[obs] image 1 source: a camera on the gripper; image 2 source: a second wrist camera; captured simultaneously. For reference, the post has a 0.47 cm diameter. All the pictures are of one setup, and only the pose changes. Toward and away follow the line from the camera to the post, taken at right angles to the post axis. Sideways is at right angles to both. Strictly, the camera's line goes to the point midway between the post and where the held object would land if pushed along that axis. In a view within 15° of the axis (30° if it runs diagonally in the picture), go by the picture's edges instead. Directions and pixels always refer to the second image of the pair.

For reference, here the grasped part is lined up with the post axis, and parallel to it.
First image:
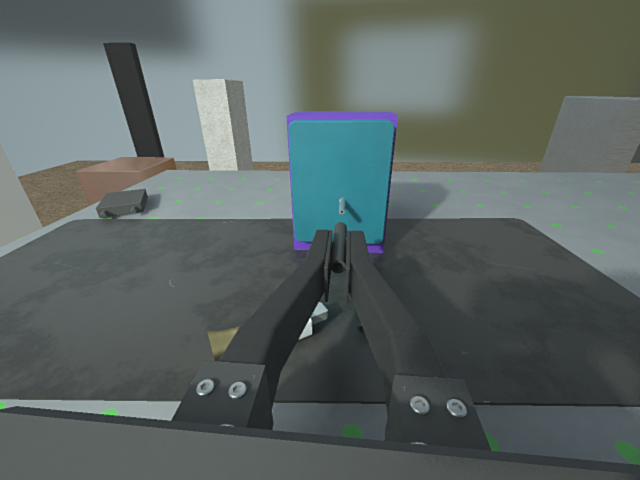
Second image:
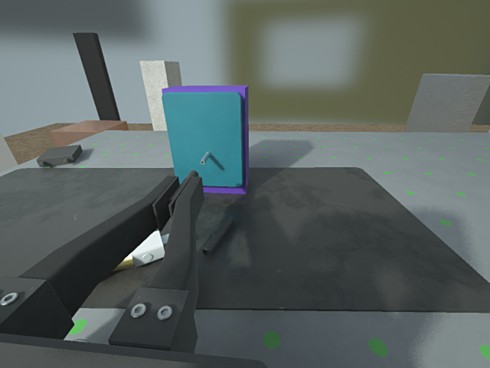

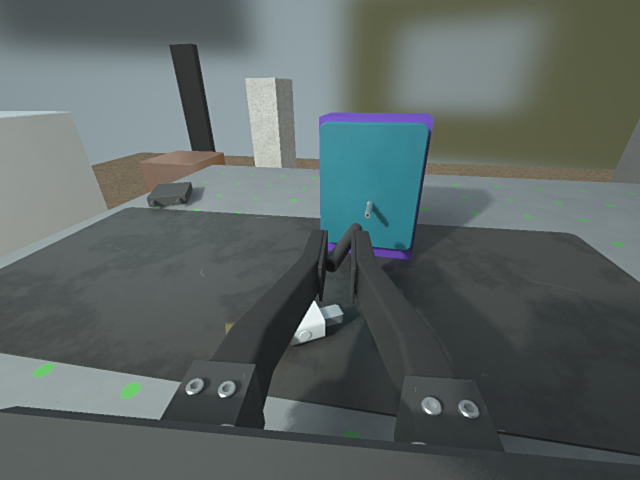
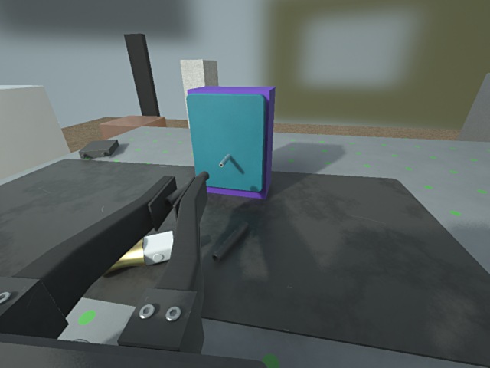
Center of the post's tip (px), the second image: (221, 165)

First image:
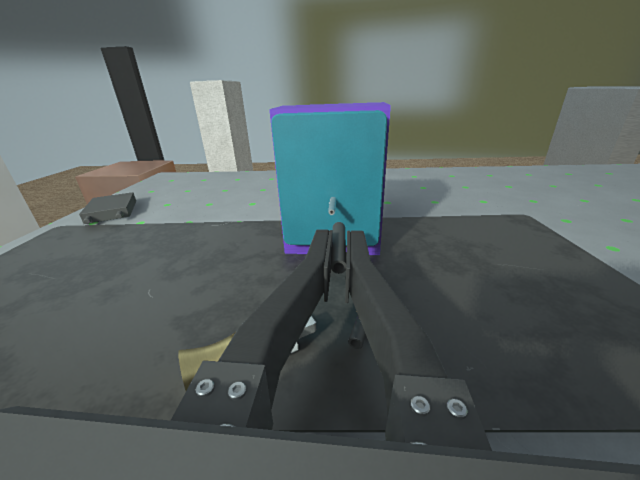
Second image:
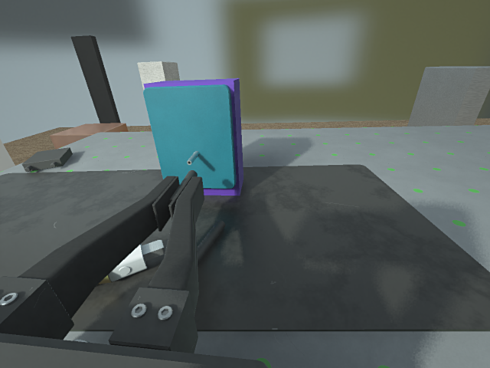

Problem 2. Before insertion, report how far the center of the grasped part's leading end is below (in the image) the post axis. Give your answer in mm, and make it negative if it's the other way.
6
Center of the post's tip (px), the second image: (189, 162)

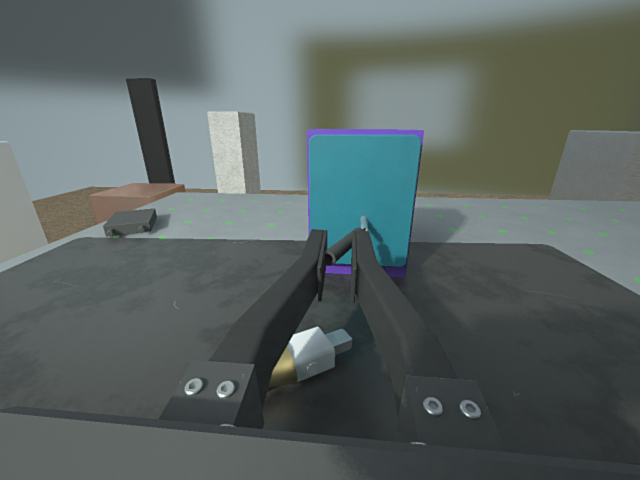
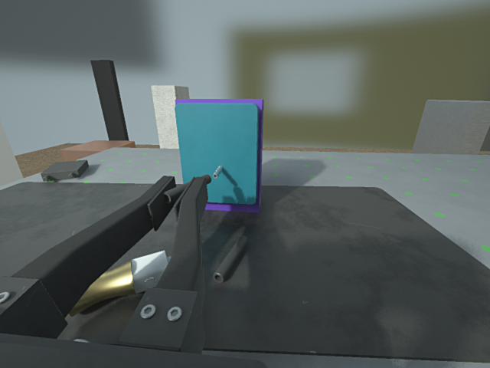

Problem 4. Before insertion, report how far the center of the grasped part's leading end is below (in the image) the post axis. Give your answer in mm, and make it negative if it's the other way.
-1
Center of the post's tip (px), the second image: (215, 176)

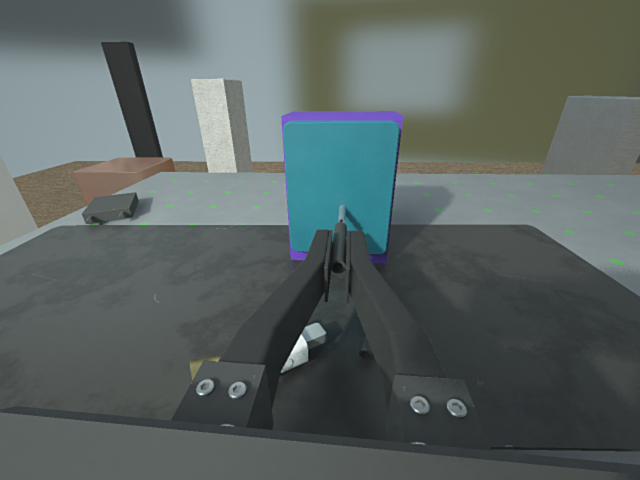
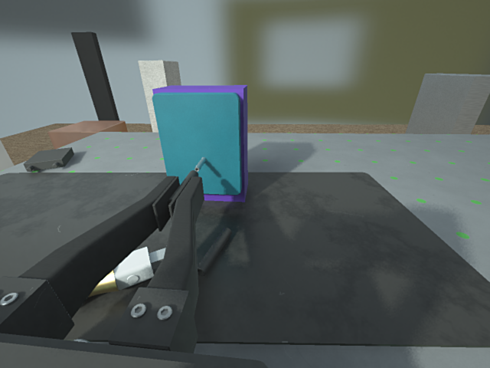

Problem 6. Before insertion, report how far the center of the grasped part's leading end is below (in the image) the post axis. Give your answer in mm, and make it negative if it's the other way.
1
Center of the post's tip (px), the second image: (196, 169)
